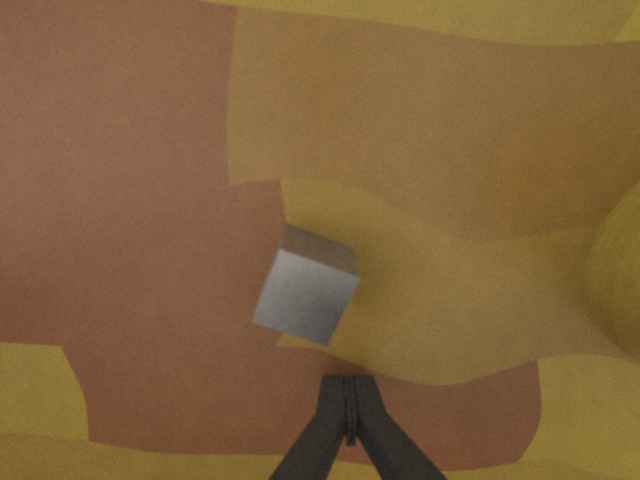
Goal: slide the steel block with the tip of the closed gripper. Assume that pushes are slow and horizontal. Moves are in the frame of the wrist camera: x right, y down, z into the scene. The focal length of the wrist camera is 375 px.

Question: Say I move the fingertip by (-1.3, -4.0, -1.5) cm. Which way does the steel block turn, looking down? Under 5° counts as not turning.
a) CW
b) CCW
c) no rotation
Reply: b
